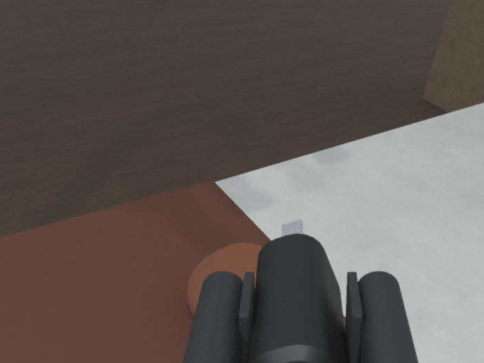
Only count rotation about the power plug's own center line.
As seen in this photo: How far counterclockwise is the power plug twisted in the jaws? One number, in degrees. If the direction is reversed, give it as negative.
+20
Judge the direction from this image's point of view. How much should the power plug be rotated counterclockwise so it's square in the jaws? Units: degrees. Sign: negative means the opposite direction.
-20
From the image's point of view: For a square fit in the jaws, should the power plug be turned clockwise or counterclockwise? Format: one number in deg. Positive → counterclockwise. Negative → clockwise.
-20
